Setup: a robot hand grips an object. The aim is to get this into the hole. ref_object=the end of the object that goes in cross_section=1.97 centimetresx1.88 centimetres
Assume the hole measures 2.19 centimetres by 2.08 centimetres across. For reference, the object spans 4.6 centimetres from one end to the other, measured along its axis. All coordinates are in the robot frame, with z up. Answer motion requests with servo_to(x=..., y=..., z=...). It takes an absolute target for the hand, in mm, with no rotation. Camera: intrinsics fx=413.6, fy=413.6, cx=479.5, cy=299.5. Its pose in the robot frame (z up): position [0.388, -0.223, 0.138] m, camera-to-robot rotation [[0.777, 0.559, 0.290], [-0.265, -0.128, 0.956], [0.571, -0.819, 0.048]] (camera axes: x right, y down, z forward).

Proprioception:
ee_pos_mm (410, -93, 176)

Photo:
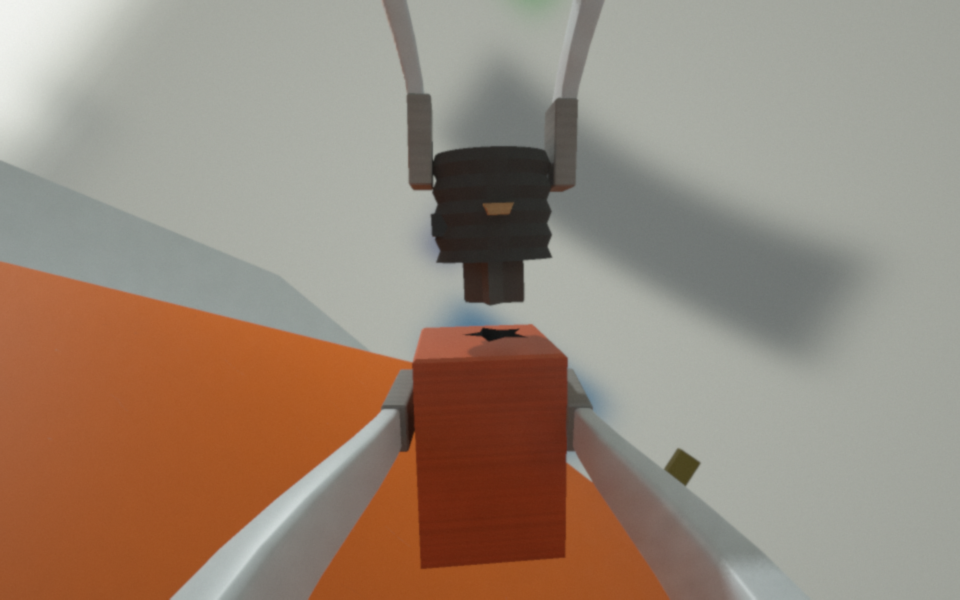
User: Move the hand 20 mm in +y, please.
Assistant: servo_to(x=410, y=-73, z=176)
